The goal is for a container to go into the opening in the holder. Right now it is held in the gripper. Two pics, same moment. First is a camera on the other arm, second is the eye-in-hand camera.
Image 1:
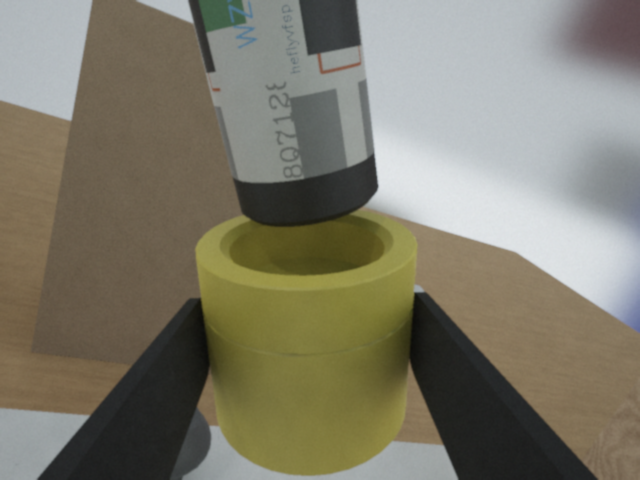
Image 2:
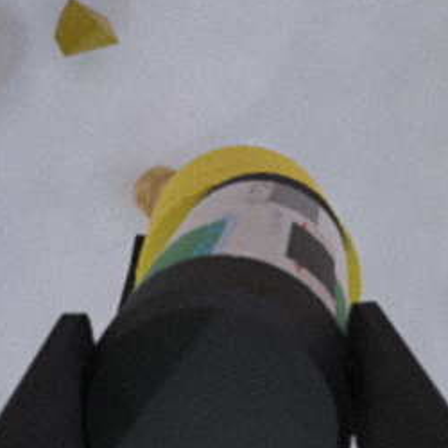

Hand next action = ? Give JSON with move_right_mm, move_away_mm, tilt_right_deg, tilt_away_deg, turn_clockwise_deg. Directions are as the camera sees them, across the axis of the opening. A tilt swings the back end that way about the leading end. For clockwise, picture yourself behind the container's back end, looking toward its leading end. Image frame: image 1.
{"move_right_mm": -1.2, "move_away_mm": -11.2, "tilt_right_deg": 9, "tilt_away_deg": 2, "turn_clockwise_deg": 0}
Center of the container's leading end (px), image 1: x=310, y=202
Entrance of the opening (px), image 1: x=306, y=237
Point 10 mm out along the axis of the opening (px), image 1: x=305, y=197
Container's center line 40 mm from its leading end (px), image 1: x=280, y=35
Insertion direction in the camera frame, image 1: [0.02, 0.93, 0.37]
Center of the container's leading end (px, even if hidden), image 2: x=263, y=250
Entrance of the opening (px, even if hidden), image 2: x=249, y=289
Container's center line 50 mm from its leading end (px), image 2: x=236, y=341
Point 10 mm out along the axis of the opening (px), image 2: x=251, y=304
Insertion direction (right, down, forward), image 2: [-0.05, -0.19, 0.98]
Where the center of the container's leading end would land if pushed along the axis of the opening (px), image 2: x=262, y=243
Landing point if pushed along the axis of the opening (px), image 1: x=311, y=222

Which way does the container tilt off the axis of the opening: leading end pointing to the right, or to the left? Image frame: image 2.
Right

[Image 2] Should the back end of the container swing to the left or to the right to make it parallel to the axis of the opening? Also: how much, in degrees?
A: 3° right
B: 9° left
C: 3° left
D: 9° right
D

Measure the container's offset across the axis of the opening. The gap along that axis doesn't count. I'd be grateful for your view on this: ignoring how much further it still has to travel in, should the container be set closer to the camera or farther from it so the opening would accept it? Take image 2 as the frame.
farther

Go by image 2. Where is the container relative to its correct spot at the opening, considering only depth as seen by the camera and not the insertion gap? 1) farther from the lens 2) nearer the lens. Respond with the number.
2

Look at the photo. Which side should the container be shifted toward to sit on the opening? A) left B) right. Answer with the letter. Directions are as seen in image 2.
A

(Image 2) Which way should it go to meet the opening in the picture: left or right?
Left
